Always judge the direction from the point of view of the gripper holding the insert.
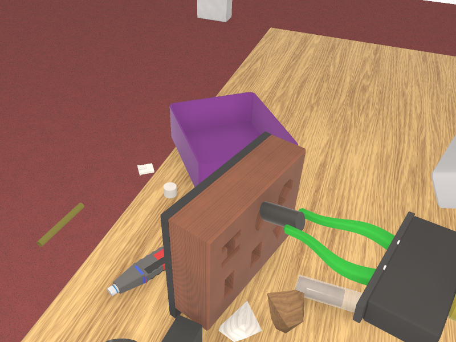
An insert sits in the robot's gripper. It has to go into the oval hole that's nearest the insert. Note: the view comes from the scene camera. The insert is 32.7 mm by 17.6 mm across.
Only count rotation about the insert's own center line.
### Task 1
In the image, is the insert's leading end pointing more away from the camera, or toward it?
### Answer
Away
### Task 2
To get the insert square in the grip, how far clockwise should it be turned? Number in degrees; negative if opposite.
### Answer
32
